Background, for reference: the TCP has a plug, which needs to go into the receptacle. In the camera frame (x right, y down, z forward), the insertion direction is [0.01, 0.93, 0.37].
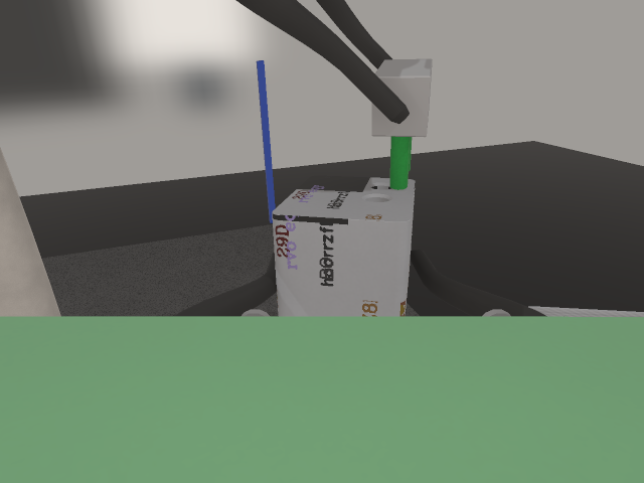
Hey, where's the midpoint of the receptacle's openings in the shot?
(379, 191)

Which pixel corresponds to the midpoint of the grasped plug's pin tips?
(400, 177)

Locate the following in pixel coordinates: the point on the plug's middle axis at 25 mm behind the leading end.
(404, 85)

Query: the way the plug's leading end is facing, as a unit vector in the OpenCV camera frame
[0.05, 0.86, 0.51]

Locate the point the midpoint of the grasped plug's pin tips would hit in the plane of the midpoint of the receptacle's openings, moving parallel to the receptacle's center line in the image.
(400, 183)

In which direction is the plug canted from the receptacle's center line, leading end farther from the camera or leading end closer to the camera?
Farther

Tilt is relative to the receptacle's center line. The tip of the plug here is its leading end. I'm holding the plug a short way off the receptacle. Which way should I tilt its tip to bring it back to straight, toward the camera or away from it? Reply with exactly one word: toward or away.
toward

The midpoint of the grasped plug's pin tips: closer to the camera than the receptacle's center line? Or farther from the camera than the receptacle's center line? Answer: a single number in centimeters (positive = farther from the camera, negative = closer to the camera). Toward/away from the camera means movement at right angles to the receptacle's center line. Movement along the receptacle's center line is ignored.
1.00

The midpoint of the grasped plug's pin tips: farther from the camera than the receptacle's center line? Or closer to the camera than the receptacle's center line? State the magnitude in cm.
Farther, 1.00 cm

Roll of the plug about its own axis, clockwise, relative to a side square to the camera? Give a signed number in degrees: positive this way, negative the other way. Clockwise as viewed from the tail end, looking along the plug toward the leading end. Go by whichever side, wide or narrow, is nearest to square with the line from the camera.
4

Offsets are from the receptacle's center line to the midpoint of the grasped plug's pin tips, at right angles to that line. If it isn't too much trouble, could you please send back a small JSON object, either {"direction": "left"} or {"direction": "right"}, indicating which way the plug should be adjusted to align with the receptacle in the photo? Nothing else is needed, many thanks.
{"direction": "left"}

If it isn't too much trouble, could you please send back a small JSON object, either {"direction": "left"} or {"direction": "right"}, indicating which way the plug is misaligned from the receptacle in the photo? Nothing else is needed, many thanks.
{"direction": "right"}
